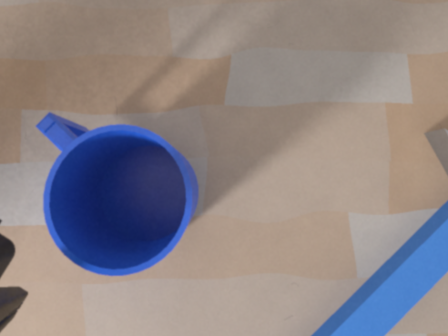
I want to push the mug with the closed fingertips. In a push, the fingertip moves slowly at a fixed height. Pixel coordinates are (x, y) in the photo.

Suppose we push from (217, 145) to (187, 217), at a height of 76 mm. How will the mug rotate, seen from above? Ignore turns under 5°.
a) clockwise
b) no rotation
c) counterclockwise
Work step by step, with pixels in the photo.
In the photo, it goes mostly down.
The center of mass is at (131, 188). Projected to the push's height, it's at (121, 189).
The push's line passes right of the center of mass.
Pushing down, right of the center of mass, turns it clockwise.
Answer: a
